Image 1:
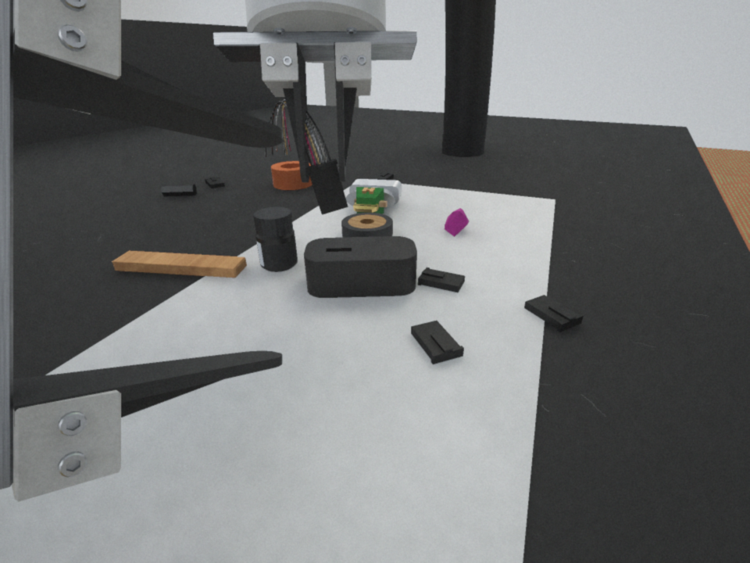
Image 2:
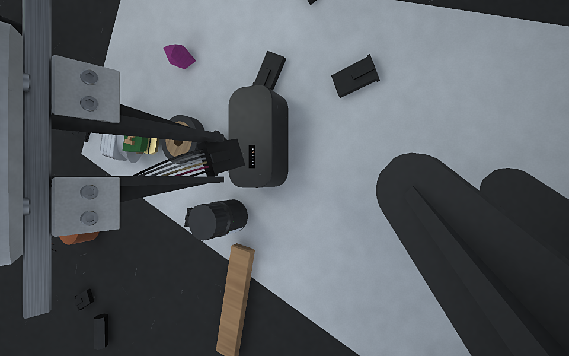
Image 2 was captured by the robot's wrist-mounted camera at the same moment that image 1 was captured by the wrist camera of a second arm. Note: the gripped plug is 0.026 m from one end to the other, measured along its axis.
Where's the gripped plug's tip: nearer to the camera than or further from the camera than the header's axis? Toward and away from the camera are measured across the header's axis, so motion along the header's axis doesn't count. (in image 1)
nearer
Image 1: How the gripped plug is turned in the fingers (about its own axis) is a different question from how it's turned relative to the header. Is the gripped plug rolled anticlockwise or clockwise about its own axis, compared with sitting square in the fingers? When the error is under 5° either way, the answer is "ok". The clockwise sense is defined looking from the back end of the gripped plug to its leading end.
anticlockwise
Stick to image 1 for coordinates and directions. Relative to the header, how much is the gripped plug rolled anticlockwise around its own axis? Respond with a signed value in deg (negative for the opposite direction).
+12
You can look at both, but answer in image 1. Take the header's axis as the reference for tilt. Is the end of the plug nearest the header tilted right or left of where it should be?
right
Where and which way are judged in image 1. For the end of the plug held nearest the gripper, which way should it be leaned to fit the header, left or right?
right
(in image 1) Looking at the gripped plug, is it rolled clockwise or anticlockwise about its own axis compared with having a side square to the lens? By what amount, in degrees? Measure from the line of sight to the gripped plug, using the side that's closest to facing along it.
3° anticlockwise
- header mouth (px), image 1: (338,249)
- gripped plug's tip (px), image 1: (334,210)
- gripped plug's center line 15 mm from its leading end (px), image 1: (326,183)
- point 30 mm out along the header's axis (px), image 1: (336,201)
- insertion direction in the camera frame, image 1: [0.01, 0.88, 0.48]
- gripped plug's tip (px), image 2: (238,152)
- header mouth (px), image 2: (251,156)
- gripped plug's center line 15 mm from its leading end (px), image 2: (221,156)
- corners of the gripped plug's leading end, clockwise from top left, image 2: (231,140), (237,138), (245,165), (239,166)
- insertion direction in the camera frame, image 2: [0.43, 0.00, 0.90]
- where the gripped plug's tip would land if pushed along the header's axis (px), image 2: (264,156)
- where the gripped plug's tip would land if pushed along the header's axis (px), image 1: (337,256)
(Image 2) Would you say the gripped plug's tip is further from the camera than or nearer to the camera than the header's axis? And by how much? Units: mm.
9.4 mm nearer
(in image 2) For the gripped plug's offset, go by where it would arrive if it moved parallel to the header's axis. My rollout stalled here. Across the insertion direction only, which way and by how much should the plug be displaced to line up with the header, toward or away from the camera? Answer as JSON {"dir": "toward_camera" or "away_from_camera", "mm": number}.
{"dir": "away_from_camera", "mm": 9.4}
